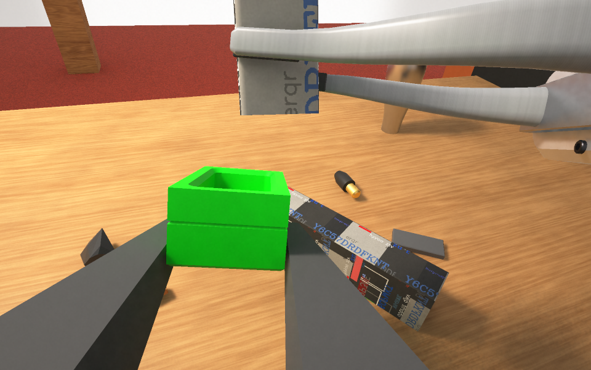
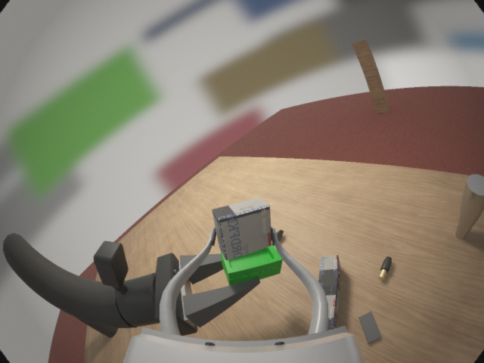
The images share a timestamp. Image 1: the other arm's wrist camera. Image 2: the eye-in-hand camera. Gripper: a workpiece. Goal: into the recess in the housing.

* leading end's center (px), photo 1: [274, 113]
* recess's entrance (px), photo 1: [238, 177]
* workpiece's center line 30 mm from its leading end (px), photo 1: [271, 27]
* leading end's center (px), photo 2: [245, 246]
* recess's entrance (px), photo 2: [250, 255]
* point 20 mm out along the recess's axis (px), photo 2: [251, 242]
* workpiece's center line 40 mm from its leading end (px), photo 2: [240, 211]
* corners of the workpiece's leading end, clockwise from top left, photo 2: [218, 246], [261, 234], [272, 245], [225, 260]
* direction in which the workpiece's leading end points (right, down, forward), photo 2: [0.11, 0.95, 0.28]
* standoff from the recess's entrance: 27.4 mm
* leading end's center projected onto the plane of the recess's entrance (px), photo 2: [245, 264]
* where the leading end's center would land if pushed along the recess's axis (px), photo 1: [269, 183]
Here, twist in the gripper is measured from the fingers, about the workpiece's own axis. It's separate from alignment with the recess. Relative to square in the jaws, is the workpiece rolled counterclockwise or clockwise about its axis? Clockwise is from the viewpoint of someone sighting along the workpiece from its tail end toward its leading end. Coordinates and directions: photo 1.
counterclockwise
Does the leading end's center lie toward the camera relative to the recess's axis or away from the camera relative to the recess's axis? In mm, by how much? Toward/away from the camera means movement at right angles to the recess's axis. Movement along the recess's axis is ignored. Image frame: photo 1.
toward, 11.4 mm
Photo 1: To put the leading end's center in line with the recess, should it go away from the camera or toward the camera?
away
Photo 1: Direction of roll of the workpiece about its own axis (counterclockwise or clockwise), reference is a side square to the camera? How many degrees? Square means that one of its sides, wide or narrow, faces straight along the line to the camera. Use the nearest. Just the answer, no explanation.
counterclockwise, 5°
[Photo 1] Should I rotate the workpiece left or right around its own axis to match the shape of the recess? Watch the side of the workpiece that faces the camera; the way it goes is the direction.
left
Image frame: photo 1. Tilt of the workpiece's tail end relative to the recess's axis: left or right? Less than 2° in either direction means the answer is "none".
left
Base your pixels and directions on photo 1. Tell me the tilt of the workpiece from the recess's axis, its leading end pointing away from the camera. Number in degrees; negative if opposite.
+4
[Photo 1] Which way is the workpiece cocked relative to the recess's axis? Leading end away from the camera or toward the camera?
away
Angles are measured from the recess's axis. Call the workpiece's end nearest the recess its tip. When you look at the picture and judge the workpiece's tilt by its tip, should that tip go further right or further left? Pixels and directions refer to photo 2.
The tip should go further left.
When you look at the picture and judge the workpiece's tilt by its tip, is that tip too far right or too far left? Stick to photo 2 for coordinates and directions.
The tip is too far right.
